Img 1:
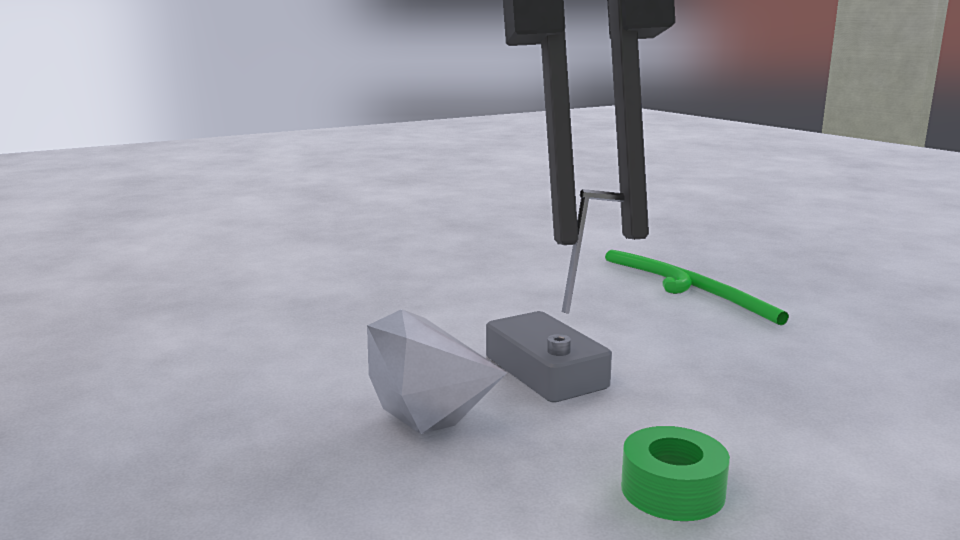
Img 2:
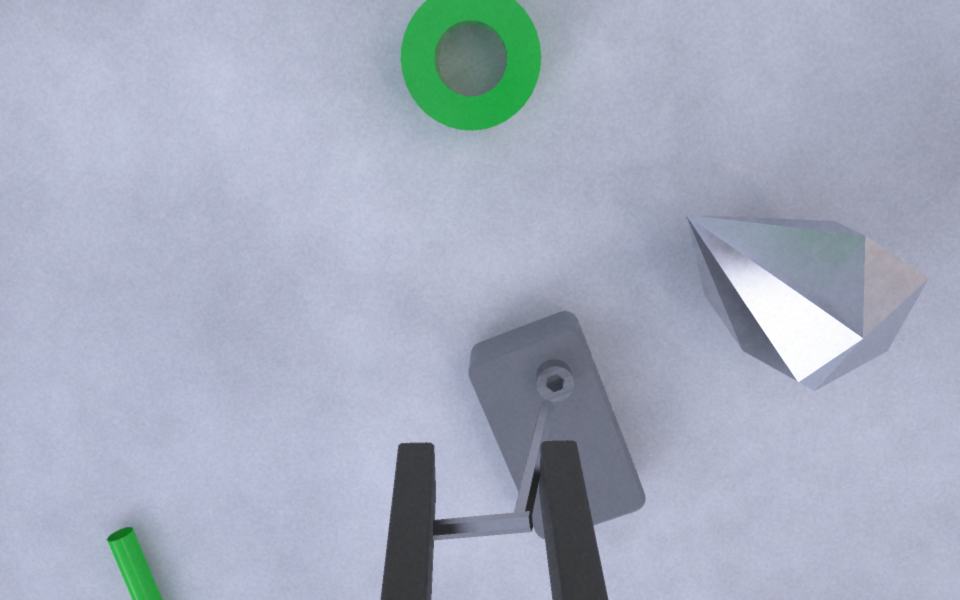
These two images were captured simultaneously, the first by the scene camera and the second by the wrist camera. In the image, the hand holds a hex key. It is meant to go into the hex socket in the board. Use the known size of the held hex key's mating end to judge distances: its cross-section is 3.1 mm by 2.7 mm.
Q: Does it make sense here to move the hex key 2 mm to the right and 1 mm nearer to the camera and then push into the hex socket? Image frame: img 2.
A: No. Tilt the hex key's back end 9° to the right, pivoting on its tip. Twist it 10° anticlockwise, as seen from its back end. Then make that move, and guide it straight in.
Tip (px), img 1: (565, 312)
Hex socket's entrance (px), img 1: (559, 338)
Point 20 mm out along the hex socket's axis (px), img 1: (560, 283)
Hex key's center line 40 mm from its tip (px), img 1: (585, 197)
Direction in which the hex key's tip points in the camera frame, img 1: [-0.14, 0.96, 0.23]
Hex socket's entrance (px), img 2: (555, 384)
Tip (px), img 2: (547, 406)
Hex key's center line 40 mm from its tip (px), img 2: (521, 518)
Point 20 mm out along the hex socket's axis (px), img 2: (562, 422)
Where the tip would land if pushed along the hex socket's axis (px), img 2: (544, 389)
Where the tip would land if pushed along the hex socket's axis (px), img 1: (564, 336)

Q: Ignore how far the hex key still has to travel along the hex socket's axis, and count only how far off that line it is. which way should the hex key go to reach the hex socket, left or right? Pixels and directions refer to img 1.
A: left

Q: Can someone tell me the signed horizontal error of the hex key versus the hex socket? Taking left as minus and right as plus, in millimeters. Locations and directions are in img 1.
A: +2 mm

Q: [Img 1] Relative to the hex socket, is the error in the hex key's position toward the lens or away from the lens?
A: Away from the lens

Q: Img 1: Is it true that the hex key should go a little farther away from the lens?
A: No
